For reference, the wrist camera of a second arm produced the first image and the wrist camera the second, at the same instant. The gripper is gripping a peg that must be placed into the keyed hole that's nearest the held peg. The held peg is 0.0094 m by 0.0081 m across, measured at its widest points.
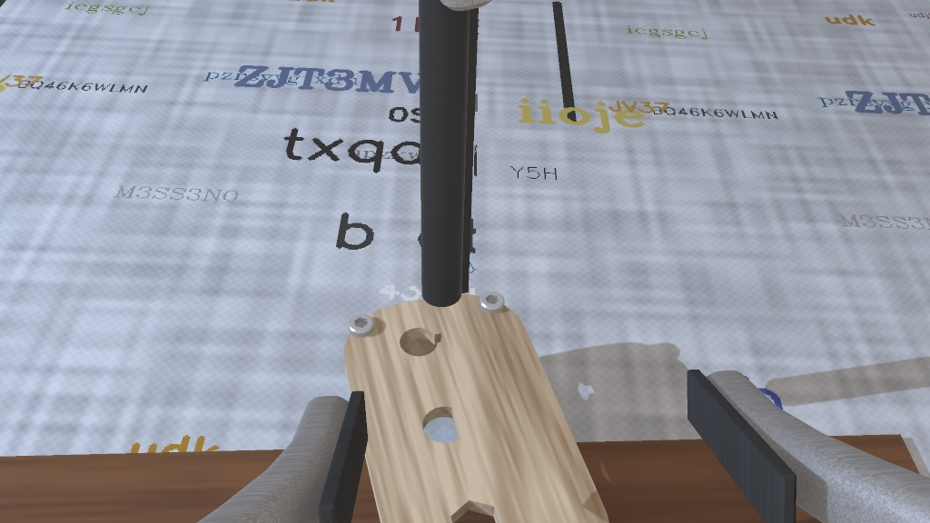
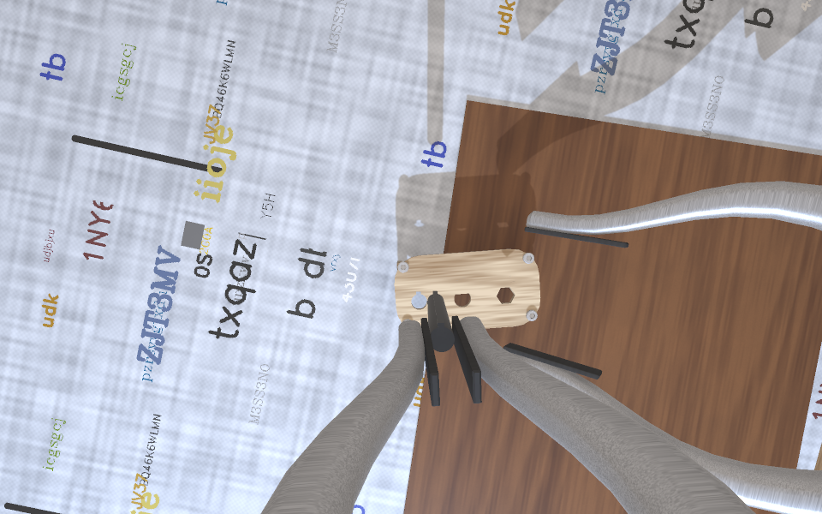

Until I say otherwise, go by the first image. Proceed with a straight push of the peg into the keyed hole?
Not yet. Tilt the peg's rear end 2.4° toward the viewer, pivoting on its tip. Move the peg 5 mm to the left and 7 mm away from the viewer. Then push it straight in.

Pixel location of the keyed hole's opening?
(418, 341)

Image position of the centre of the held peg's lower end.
(441, 293)

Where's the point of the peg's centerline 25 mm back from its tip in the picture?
(442, 194)

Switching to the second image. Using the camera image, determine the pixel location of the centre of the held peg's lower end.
(435, 301)

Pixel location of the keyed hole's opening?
(419, 301)

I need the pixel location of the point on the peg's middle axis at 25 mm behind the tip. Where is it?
(437, 310)

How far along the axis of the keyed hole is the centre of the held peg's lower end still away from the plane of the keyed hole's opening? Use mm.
22 mm

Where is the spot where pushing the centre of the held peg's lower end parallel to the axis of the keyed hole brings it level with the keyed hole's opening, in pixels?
(432, 295)

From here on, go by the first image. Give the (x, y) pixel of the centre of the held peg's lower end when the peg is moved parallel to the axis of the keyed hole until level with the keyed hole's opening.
(439, 364)
